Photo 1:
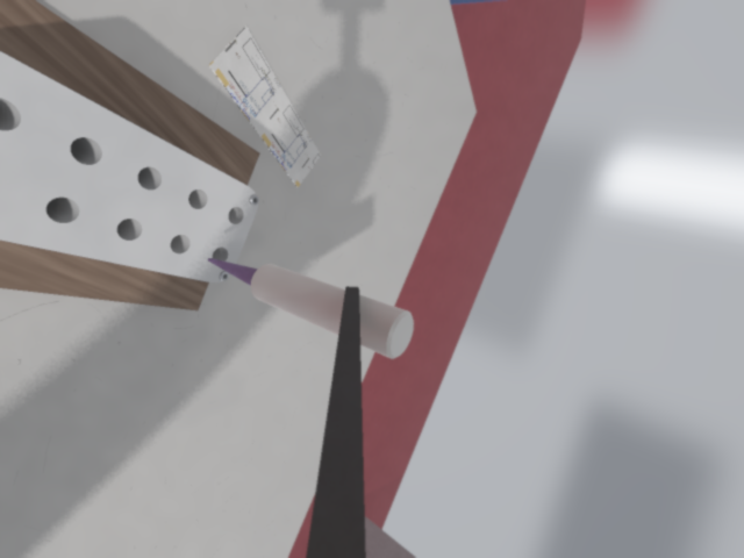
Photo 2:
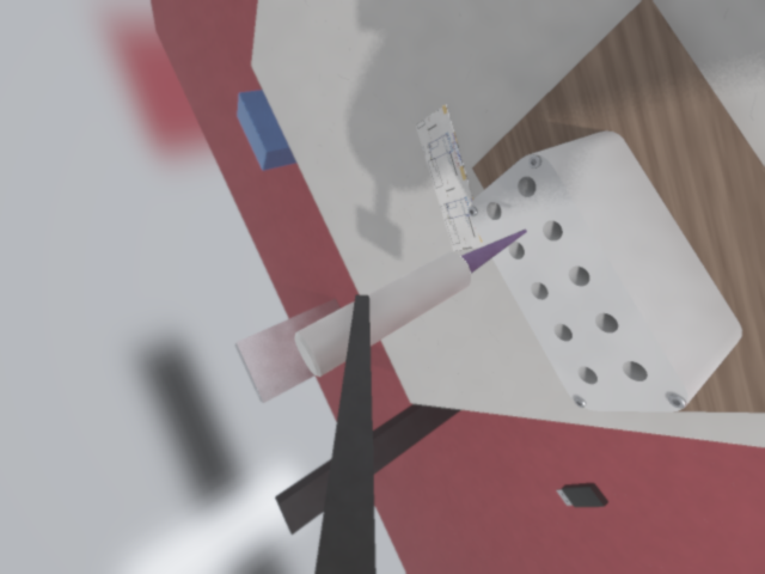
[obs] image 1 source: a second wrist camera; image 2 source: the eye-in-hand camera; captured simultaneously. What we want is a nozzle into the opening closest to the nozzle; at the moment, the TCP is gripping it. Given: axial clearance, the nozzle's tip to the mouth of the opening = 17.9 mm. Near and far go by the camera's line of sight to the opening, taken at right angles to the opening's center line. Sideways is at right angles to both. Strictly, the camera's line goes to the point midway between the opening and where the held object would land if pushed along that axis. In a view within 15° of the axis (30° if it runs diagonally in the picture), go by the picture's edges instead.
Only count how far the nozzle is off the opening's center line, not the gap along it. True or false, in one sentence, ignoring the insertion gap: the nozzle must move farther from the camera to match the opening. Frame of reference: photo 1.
False, it must not move farther from the camera.
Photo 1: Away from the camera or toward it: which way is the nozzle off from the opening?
away
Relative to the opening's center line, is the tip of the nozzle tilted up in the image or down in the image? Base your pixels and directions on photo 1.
down
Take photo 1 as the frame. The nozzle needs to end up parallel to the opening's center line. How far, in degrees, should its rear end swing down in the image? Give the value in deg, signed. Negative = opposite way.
+3
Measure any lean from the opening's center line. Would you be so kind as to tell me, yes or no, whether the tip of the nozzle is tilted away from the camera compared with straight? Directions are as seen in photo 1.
Yes
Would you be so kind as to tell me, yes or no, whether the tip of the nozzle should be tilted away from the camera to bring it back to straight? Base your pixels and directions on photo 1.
No
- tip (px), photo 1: (209, 259)
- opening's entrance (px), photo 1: (180, 244)
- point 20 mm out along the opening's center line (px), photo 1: (203, 255)
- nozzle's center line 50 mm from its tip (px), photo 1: (277, 286)
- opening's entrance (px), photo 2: (552, 230)
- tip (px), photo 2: (525, 230)
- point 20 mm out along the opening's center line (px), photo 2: (526, 244)
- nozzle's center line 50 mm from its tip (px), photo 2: (443, 277)
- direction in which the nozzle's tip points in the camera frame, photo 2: [0.81, -0.43, 0.41]
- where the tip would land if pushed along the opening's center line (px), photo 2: (549, 219)
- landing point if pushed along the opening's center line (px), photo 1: (189, 249)
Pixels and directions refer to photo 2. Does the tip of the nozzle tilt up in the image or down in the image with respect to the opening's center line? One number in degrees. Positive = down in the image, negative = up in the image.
-3
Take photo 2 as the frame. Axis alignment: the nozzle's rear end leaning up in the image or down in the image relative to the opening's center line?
down
